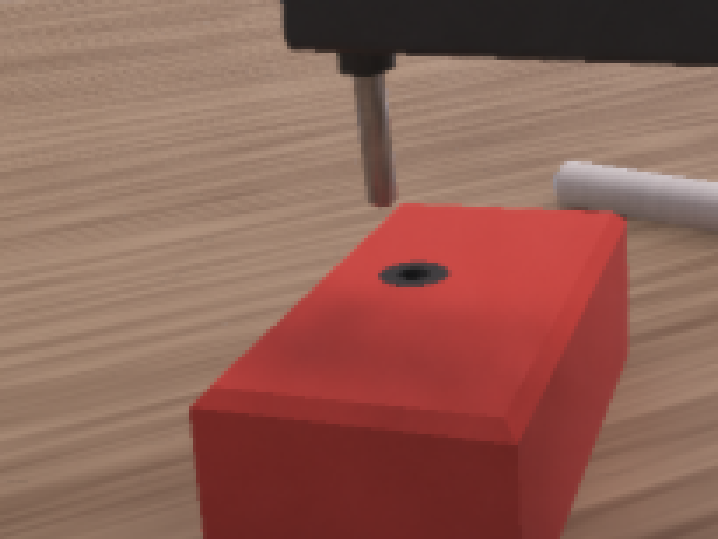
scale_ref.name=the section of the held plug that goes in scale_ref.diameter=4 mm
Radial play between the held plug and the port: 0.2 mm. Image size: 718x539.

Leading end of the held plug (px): (382, 203)
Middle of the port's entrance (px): (414, 273)
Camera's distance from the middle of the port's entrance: 16.8 cm
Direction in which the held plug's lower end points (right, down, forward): [0.11, 0.94, 0.33]
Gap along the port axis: 12.0 mm
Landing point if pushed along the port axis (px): (388, 291)
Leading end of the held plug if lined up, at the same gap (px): (409, 188)

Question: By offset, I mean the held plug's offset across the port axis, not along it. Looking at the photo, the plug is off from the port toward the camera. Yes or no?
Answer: Yes

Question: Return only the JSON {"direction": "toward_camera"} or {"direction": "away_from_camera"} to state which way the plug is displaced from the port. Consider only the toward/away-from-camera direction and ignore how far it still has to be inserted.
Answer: {"direction": "toward_camera"}

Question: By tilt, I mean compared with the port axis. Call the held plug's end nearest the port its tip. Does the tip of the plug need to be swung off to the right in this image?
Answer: No.

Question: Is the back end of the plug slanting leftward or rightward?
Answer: It slants leftward.
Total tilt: 5°
